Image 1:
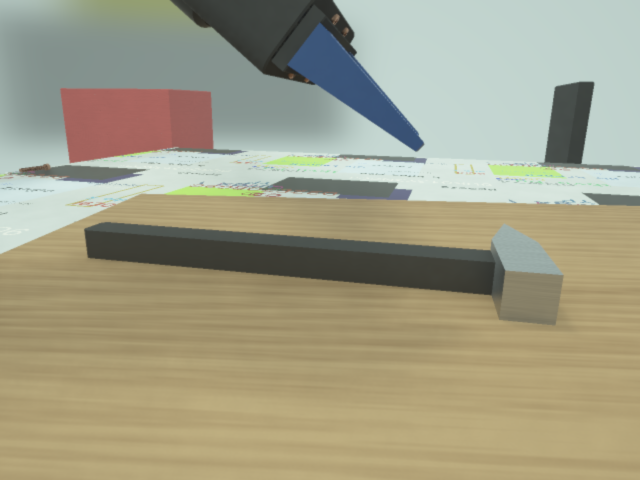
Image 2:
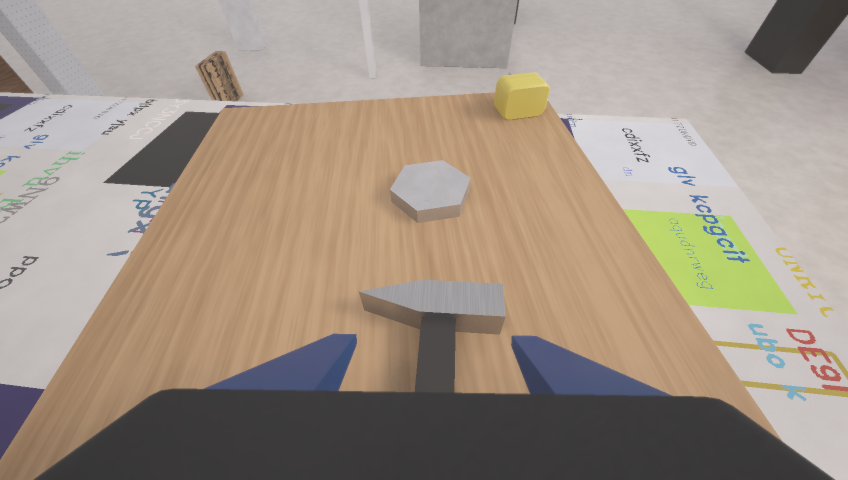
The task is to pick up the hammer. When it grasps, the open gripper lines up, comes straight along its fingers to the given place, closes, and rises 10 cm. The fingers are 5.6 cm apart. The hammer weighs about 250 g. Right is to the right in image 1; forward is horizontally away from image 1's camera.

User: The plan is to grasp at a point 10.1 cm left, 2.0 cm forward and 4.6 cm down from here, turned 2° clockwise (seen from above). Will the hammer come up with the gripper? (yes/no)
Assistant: no
